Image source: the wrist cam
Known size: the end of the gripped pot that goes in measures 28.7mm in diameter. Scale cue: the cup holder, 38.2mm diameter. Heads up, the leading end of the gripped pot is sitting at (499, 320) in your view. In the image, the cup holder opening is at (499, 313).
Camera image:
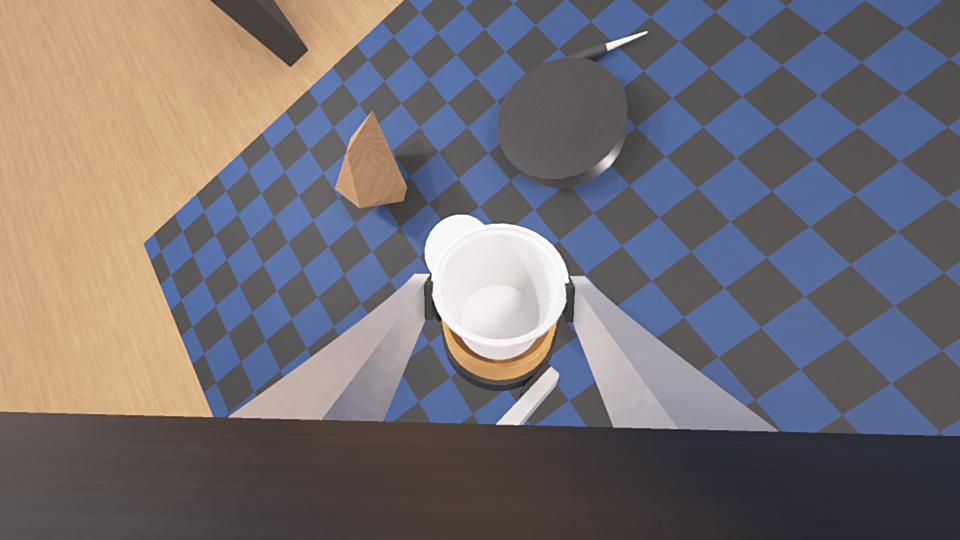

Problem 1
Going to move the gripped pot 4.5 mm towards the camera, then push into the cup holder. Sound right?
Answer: No. That move goes the wrong way. Shift the gripped pot 4.5 mm away from the camera. Then guide it straight in.

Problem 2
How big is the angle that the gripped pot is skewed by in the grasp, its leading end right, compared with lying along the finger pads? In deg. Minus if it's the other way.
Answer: 0

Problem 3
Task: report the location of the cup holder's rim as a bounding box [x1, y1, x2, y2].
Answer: [447, 267, 551, 363]

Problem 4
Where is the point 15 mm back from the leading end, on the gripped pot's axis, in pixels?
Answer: (499, 301)

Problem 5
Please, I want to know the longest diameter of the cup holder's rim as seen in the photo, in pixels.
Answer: 105

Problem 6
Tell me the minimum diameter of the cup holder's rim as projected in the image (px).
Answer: 95

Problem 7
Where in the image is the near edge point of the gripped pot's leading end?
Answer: (498, 359)

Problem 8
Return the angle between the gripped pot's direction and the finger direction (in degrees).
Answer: 42

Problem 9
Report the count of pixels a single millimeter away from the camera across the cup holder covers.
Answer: 2.5

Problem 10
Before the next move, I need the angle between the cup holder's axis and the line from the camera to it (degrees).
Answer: 24

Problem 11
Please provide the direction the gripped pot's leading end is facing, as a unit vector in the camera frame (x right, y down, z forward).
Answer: [0.03, 0.49, 0.87]

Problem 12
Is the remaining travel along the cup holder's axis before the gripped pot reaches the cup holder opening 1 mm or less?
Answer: No

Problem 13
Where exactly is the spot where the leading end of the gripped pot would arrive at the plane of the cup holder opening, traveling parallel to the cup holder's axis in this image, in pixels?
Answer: (498, 324)
